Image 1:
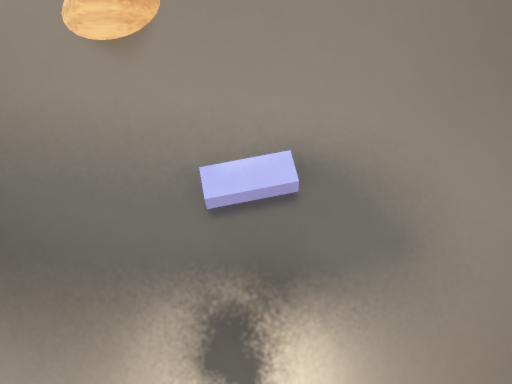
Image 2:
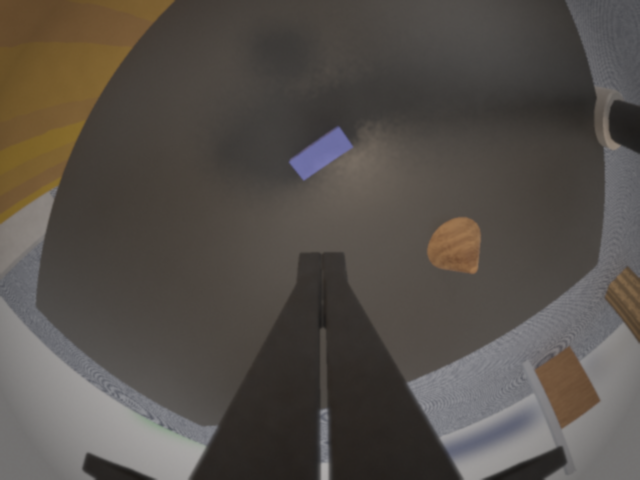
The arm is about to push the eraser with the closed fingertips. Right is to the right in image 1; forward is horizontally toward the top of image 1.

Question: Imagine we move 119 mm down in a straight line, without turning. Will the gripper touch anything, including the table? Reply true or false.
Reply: false
